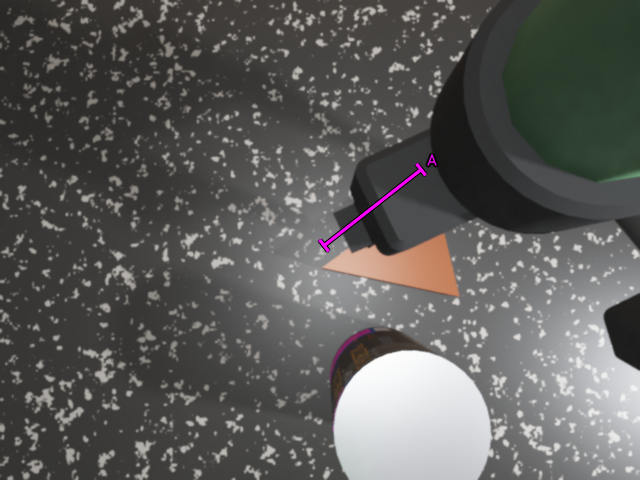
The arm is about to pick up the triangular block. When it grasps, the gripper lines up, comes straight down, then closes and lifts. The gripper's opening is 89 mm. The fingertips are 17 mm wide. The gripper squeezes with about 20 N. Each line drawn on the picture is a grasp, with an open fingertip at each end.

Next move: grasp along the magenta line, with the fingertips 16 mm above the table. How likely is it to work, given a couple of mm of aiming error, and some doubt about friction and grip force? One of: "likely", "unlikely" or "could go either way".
unlikely
